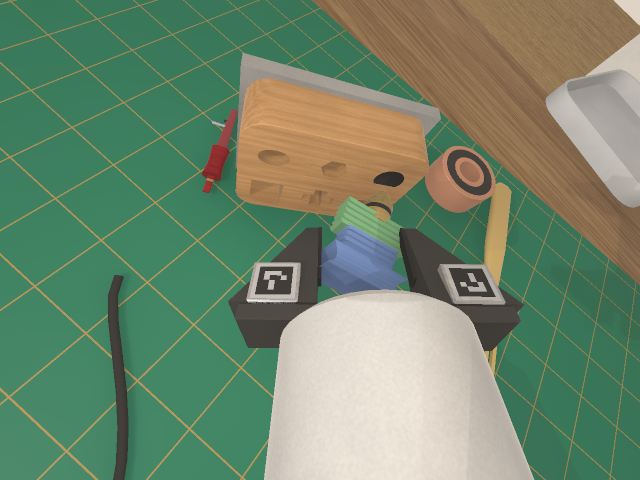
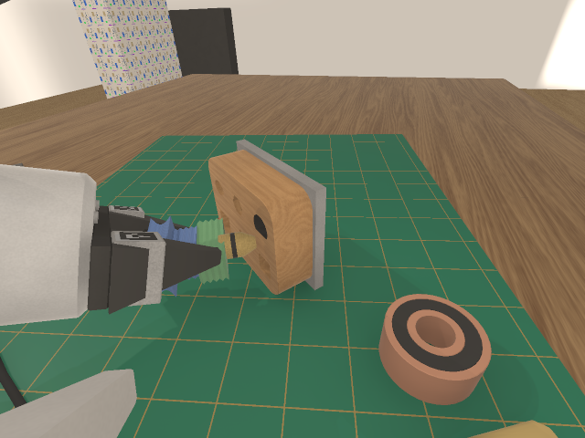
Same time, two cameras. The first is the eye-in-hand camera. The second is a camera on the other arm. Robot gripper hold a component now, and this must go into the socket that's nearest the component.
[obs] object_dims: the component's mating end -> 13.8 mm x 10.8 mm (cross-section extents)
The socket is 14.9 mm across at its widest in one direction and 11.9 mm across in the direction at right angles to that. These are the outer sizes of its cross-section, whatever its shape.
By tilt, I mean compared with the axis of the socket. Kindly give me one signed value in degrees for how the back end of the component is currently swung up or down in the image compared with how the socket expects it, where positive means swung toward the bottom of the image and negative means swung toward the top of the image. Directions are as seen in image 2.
-14°

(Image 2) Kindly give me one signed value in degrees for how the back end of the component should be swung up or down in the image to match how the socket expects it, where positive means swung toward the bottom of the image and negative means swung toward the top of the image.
+14°

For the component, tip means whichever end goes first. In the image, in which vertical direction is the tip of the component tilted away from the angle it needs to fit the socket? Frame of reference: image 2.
Down

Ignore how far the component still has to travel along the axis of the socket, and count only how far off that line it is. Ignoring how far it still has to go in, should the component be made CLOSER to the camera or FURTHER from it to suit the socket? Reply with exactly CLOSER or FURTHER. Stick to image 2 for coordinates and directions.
CLOSER

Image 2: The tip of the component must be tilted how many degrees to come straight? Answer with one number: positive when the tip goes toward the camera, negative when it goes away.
-16°

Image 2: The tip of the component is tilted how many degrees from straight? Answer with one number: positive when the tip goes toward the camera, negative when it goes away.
+16°

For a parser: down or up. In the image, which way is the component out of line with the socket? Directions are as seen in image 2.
down

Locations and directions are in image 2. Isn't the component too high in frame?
No
